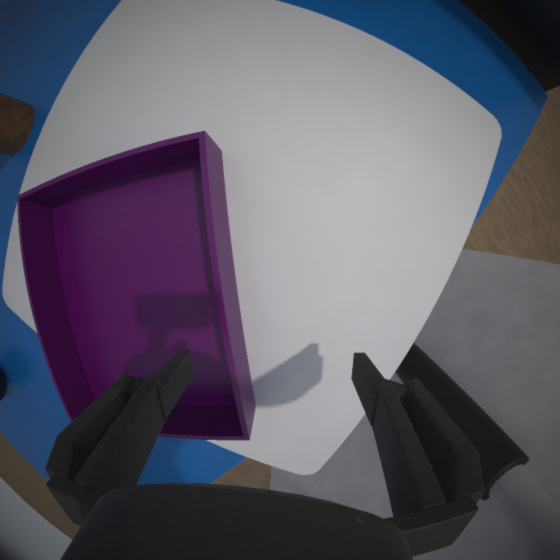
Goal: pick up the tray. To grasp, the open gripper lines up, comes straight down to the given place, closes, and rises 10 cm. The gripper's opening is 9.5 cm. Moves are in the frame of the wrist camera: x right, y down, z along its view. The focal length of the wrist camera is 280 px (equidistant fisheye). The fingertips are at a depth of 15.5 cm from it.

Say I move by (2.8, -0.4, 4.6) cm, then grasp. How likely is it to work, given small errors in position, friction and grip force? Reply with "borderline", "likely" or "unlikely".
unlikely
